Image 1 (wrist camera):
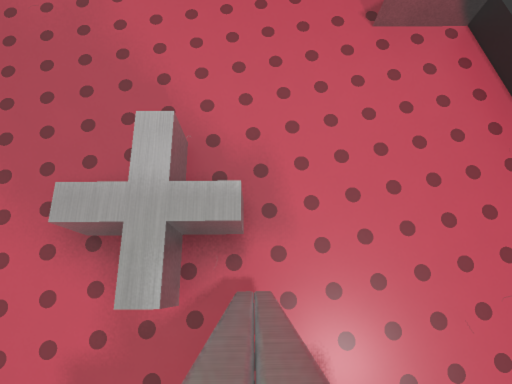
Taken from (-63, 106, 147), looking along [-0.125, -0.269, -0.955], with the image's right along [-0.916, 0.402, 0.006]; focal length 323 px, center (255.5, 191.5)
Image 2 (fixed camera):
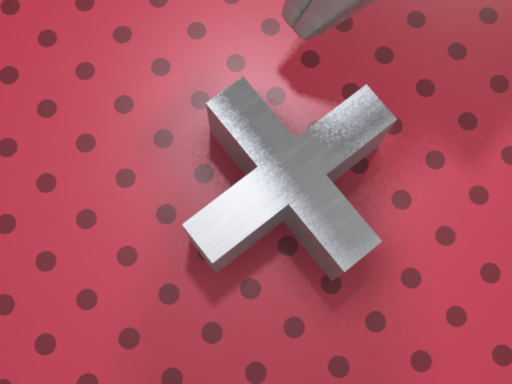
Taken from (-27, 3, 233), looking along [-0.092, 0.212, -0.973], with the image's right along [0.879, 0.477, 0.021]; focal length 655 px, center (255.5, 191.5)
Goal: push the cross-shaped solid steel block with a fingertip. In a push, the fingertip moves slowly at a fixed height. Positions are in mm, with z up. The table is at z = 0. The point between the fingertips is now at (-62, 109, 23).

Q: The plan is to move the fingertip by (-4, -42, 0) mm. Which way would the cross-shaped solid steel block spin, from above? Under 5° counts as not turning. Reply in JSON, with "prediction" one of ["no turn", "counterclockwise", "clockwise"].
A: {"prediction": "counterclockwise"}
